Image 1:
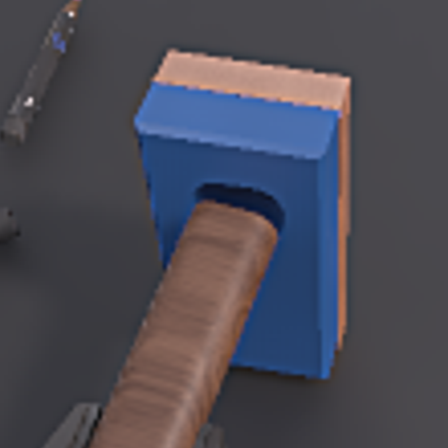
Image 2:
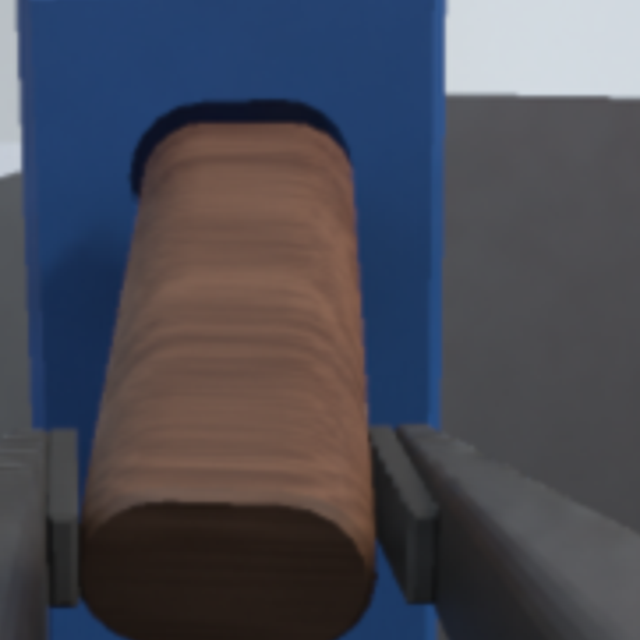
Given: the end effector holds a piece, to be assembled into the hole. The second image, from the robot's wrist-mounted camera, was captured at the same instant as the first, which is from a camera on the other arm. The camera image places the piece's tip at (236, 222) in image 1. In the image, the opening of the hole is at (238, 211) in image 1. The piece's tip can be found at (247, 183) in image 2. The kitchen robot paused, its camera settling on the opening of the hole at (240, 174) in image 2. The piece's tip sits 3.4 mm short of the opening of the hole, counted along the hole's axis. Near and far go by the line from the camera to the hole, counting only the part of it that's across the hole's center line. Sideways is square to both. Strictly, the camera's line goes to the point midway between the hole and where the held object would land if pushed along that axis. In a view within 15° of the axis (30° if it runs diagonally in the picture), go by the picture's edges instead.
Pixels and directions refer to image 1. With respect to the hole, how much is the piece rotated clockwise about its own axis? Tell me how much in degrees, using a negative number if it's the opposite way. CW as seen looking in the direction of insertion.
1

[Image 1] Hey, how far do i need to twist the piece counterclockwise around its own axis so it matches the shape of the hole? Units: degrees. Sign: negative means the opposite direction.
1

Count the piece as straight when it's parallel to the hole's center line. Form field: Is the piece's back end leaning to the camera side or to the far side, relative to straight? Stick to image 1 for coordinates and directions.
The back end leans 15° to the far side.

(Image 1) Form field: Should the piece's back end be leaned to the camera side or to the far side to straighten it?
The back end should be leaned 15° to the camera side.

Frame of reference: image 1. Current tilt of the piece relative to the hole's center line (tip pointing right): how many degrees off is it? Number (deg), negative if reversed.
2

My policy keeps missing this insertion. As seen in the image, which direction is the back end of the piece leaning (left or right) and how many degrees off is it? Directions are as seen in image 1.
Left, 2 degrees

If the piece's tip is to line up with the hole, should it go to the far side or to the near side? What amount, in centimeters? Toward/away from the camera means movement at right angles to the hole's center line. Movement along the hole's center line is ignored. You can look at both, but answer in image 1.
0.03 cm to the near side

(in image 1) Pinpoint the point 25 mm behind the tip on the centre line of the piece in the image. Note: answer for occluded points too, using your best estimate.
(199, 311)

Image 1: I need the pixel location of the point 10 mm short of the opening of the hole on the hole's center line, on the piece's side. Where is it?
(227, 239)

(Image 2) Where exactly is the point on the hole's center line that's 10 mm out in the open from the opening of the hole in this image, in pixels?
(249, 189)

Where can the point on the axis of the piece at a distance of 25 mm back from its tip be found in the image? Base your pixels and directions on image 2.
(240, 288)

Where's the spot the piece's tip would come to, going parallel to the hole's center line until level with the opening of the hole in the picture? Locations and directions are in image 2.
(244, 178)

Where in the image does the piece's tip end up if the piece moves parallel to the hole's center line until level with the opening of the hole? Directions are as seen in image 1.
(240, 212)
